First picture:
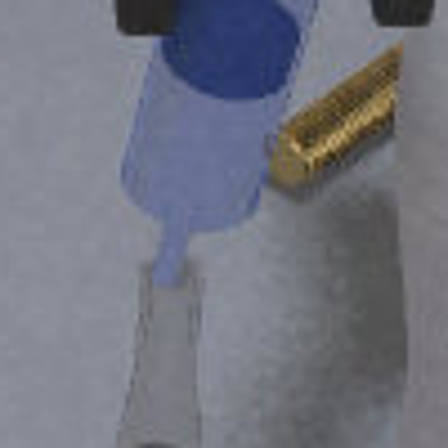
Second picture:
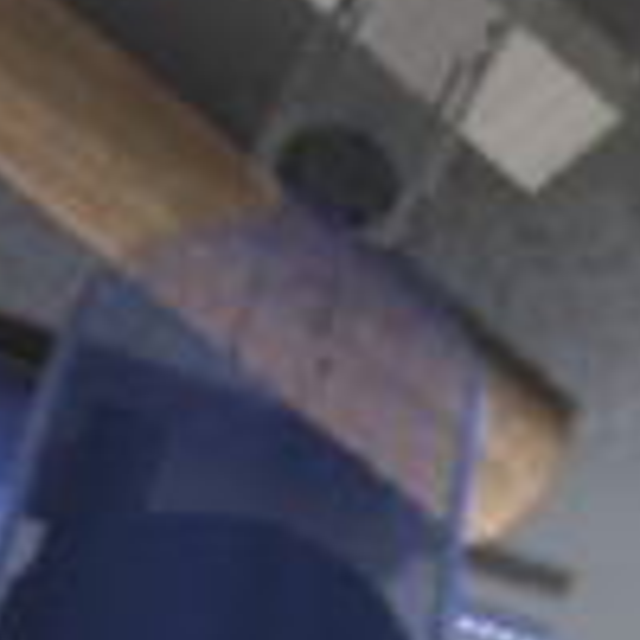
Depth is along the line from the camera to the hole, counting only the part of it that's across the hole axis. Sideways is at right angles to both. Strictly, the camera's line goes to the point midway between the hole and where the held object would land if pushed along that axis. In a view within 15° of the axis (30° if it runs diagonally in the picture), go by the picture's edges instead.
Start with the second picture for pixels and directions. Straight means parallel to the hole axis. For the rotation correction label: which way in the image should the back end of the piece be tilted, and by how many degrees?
Left, 7.2°

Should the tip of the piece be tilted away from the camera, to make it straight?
No

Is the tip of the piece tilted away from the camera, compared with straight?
Yes

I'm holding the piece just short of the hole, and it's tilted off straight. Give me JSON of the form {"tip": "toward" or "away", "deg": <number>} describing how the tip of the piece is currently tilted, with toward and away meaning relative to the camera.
{"tip": "away", "deg": 4.8}

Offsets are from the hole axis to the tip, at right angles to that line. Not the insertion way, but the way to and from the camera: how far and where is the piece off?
2 mm too far from the camera

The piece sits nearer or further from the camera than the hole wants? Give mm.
Further, 2 mm.

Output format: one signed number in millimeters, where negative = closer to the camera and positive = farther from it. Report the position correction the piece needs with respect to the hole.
-2
